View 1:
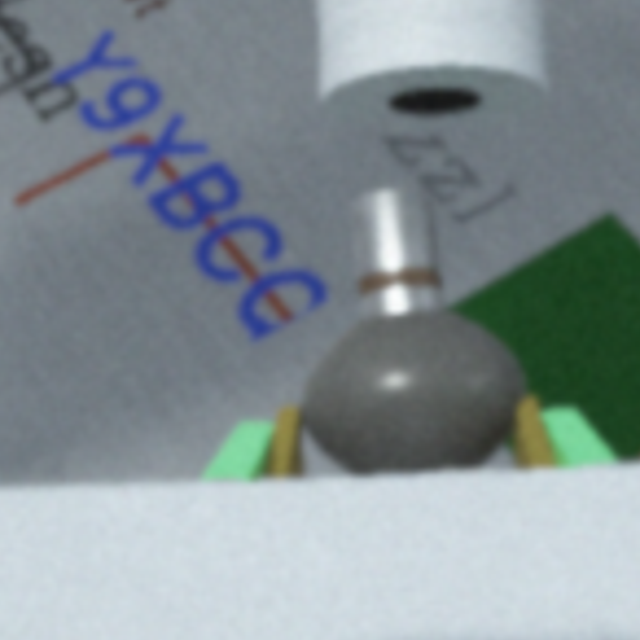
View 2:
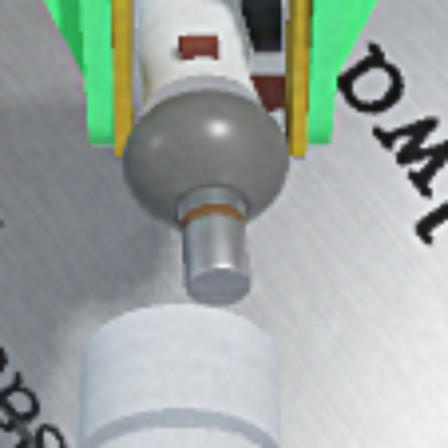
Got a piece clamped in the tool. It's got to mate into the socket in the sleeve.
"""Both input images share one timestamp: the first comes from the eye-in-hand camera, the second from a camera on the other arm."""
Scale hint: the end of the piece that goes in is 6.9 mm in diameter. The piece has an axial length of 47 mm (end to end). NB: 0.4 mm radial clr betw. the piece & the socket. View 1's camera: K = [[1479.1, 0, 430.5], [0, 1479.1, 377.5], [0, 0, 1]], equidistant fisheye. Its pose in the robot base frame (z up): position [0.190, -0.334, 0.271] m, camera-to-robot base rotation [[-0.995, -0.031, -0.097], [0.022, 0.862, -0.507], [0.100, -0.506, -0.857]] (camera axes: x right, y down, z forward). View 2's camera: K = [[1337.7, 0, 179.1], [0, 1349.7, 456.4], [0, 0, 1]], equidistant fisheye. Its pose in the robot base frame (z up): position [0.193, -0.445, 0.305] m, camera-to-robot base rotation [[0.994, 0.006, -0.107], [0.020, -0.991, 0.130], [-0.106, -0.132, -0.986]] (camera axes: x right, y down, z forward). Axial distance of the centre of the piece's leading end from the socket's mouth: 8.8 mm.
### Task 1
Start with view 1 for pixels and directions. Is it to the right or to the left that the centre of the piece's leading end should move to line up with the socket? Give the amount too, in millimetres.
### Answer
4 mm right

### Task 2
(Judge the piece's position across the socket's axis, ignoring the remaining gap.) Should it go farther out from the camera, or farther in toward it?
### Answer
Farther out from the camera, 1 mm.

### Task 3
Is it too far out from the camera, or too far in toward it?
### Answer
Too far in toward the camera, 1 mm.

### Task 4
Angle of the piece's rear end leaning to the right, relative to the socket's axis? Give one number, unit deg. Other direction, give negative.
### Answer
3.8

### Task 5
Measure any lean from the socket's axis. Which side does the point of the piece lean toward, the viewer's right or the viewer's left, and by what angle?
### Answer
The viewer's left, 3.8°

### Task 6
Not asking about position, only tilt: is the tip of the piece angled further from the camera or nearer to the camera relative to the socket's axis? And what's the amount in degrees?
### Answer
1.3 deg further

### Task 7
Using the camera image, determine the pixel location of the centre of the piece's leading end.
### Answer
(391, 198)

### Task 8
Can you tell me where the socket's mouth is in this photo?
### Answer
(434, 101)

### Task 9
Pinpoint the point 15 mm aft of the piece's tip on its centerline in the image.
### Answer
(409, 373)

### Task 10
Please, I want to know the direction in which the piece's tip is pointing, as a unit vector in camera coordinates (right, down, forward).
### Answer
[-0.11, -0.98, 0.14]

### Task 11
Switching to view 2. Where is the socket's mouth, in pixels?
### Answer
(179, 364)

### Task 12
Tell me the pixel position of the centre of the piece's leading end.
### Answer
(219, 287)

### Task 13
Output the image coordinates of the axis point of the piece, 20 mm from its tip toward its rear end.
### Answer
(204, 144)

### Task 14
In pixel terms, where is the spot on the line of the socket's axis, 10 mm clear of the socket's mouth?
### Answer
(179, 285)

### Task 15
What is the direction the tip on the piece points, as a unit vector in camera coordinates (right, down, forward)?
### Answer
[0.07, 0.87, -0.49]

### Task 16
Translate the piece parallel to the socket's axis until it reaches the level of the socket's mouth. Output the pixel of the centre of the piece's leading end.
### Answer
(220, 358)

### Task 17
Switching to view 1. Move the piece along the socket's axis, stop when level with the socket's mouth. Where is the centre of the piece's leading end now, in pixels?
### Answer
(387, 99)
